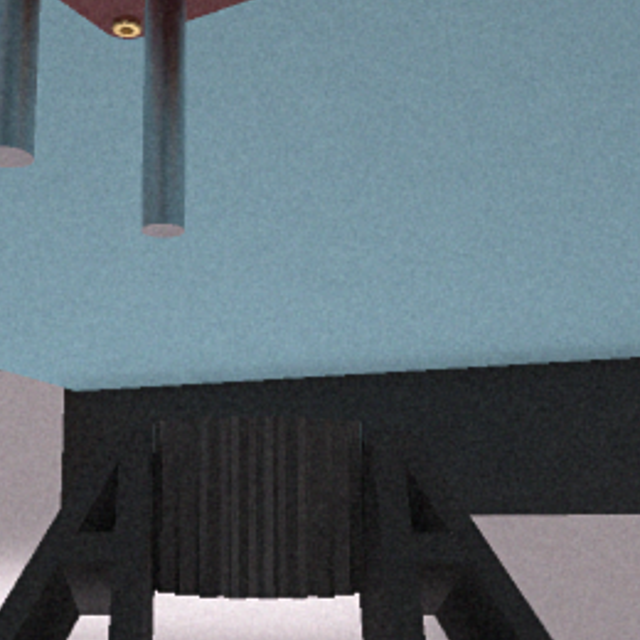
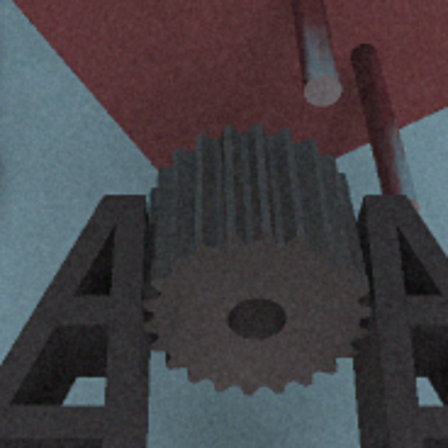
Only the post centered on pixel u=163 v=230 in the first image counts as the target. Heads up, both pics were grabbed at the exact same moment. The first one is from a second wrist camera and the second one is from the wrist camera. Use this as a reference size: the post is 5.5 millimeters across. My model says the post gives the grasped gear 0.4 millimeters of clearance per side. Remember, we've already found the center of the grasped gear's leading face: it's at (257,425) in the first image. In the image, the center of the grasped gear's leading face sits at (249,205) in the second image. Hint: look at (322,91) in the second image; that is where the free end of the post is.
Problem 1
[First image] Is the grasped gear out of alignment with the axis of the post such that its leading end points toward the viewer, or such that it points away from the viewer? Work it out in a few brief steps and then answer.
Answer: If it were straight, the grasped gear would be seen about 84° from end-on
It's seen about 86° from end-on
Its rear end leans 86 - 84 = 2° away from the viewer, so its leading end points toward the viewer
=> Toward
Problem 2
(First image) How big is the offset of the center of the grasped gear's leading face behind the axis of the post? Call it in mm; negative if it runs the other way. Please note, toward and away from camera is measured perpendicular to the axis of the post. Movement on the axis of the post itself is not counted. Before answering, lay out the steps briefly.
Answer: The first image: leading end at (257,425), post at (163,230)
The second image: leading end at (249,205), post at (322,91)
Let g be the gap along the axis, d the offset away from the first image's camera, and s the offset to the right in the first image
s ≈ 11.5 mm
In the first image it looks 22.9 mm out along the axis: 0.95 g + 0.31 d - 0.02 s = 22.9
In the second image it looks 12.5 mm out along the axis: 0.58 g - 0.79 d - 0.17 s = 12.5
Solving: g = 24.5 mm, d = -0.3 mm
=> -0.3
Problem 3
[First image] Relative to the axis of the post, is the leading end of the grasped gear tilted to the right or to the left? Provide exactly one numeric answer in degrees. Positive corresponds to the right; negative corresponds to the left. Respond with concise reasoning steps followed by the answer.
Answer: Leading end at (257,425)
10 mm back along its center line: (257,510)
If it were straight, that would be at (258,510)
The difference has a component of 0.3 px to the left
At about 8.51 px/mm, that's 0.3 / 8.51 = 0.0 mm
Its rear end leans asin(0.0 / 10) = 0° that way
=> 0
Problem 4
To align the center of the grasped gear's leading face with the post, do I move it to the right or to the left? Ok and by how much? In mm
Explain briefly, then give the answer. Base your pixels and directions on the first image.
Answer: Leading end at (257,425), post at (163,230)
Gap along the axis ≈ 24.4 mm
Pushed straight on, it lands at (255,230)
Its miss has a component of 92.3 px to the right
Scale that way ≈ 8.01 px/mm
Offset = 92.3 / 8.01 = 11.5 mm
=> 11.5 mm left
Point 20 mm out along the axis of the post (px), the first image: (161,389)
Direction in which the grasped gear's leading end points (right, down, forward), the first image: [0.00, -0.99, 0.16]
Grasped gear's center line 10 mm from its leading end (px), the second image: (253,261)
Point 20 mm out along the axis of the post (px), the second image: (338,180)
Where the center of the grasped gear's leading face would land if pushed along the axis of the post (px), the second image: (243,92)
